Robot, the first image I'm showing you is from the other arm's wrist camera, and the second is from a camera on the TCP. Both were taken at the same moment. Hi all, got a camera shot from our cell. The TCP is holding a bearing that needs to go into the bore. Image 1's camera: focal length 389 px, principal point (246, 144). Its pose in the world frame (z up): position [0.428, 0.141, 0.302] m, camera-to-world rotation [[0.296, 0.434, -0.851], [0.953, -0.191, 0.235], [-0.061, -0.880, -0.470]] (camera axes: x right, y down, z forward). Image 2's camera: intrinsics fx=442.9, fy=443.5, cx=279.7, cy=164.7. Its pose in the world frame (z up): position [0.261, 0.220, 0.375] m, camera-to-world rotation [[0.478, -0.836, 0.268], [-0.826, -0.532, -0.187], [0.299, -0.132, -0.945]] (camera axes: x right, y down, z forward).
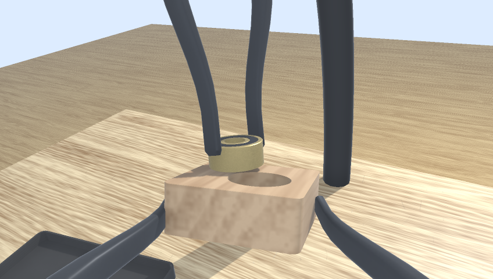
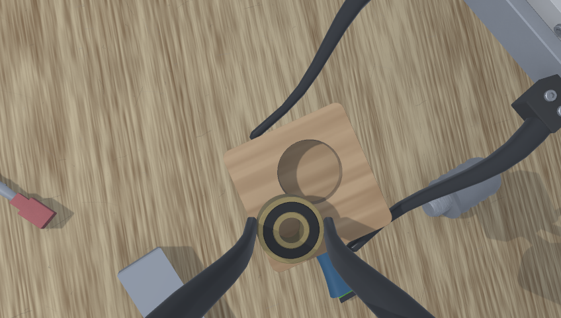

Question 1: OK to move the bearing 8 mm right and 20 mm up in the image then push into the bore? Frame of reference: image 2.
No. Swing the bearing's back end 8 deg left, pivoting on its leading end. Then make that move, and slide it straight in.

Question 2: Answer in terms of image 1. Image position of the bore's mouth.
(259, 178)

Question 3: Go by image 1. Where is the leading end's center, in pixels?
(236, 163)

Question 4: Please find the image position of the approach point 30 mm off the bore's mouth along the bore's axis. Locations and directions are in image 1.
(262, 100)

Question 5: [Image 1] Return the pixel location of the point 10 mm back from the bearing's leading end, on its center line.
(234, 141)

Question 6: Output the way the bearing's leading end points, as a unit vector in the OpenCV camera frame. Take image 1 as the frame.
[0.06, 0.97, 0.24]

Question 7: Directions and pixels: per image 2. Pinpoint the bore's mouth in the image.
(309, 172)

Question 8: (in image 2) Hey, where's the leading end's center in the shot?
(287, 225)

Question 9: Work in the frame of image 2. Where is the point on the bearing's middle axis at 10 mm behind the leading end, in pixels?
(291, 230)

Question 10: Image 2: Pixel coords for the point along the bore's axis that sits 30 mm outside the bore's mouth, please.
(314, 175)

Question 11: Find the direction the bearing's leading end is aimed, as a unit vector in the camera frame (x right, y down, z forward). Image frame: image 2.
[-0.12, -0.03, 0.99]

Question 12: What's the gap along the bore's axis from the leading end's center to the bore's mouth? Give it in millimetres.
2 mm

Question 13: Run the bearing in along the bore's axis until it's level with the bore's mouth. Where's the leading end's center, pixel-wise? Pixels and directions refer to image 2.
(287, 224)

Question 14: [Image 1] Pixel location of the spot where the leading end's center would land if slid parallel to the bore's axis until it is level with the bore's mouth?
(236, 167)

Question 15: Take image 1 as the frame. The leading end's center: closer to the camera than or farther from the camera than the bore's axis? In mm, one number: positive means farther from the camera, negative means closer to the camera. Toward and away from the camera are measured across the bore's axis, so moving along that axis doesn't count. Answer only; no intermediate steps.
19

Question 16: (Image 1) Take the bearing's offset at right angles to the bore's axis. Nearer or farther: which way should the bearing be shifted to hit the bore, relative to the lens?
Nearer
